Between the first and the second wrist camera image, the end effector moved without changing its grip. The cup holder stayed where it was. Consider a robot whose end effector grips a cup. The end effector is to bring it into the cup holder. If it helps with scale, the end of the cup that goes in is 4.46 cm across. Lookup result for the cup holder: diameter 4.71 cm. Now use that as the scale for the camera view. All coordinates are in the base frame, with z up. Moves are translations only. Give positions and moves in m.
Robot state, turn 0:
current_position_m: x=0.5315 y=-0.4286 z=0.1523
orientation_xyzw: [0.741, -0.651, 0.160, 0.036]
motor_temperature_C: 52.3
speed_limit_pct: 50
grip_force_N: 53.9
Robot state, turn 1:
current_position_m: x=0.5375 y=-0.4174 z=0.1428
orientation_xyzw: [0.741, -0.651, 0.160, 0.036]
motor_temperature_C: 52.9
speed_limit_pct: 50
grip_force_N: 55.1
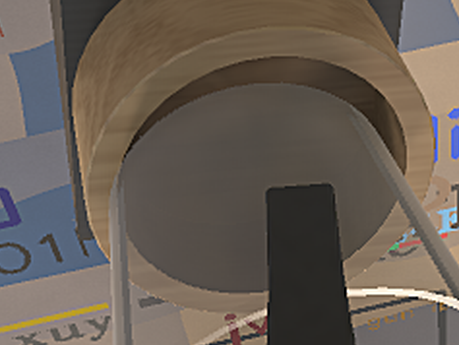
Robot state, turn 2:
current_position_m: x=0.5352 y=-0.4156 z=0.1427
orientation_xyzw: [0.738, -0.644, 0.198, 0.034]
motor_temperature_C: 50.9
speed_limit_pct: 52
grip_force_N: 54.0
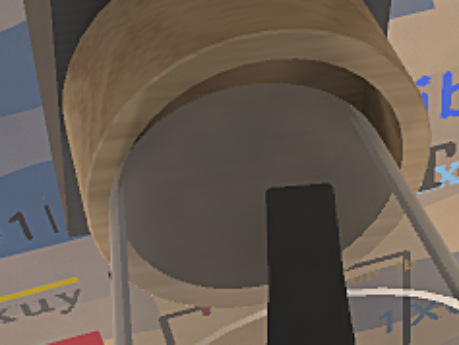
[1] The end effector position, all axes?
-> x=0.5352 y=-0.4156 z=0.1427

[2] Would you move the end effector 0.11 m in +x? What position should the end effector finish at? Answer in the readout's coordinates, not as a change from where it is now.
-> x=0.6452 y=-0.4156 z=0.1427
